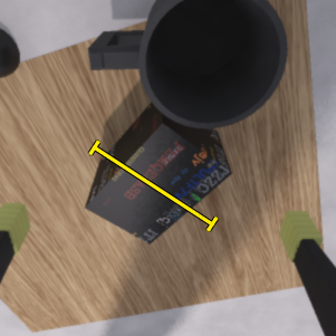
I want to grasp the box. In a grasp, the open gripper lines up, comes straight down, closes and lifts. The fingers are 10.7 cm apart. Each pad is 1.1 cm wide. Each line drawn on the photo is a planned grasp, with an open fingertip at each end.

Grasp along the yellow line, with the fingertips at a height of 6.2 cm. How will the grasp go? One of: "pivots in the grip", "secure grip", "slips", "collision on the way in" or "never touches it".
never touches it
